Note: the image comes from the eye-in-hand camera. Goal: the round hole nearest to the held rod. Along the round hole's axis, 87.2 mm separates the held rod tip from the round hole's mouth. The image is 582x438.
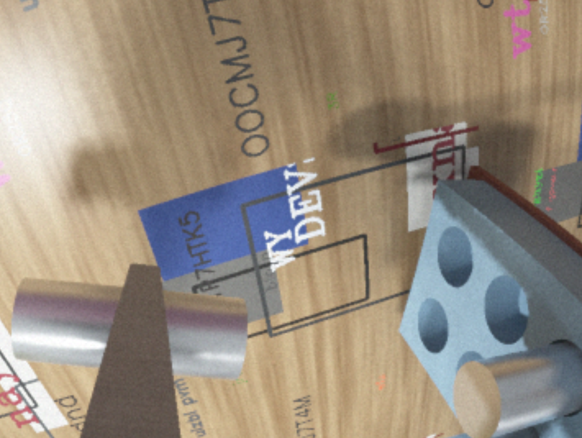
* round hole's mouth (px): (505, 310)
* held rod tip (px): (237, 339)
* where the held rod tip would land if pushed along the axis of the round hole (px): (517, 303)
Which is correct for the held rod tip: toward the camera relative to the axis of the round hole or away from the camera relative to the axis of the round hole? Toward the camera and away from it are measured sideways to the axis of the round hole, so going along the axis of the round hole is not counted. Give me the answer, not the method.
toward
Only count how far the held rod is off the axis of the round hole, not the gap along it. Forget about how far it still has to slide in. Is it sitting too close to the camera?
Yes
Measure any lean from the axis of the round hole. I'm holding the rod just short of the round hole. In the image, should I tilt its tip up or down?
Up
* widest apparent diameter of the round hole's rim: 69 px
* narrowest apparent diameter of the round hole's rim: 44 px
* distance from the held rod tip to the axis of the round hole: 6 mm
